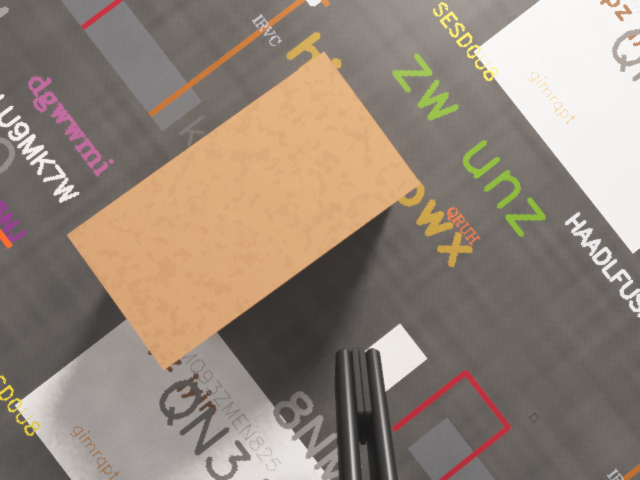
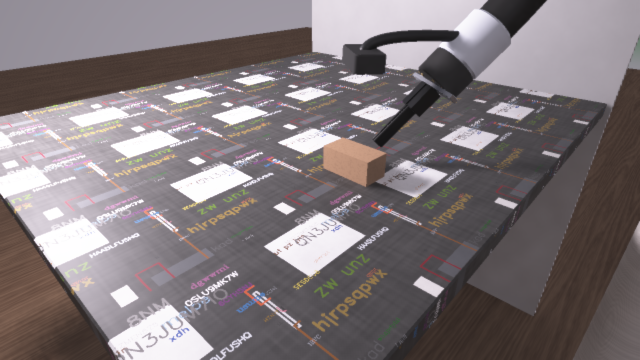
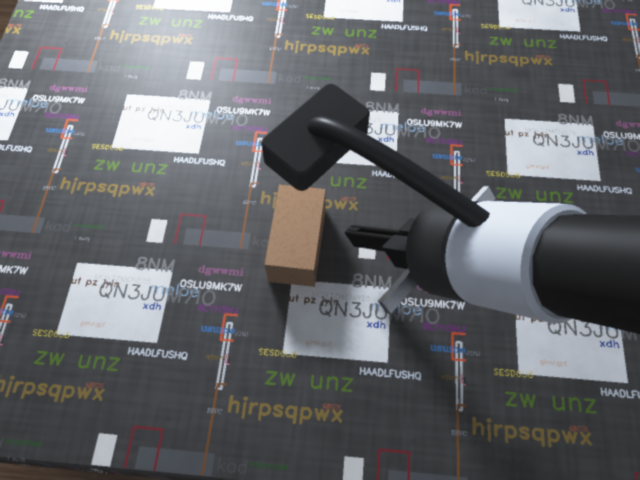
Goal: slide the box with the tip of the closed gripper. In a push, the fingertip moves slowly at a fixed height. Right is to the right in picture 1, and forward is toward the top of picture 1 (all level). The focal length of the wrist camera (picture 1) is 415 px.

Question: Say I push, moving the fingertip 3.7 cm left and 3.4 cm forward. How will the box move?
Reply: It slides, and turns clockwise by about 35° (seen from above).

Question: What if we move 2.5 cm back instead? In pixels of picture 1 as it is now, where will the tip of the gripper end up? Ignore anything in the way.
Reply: (356, 464)
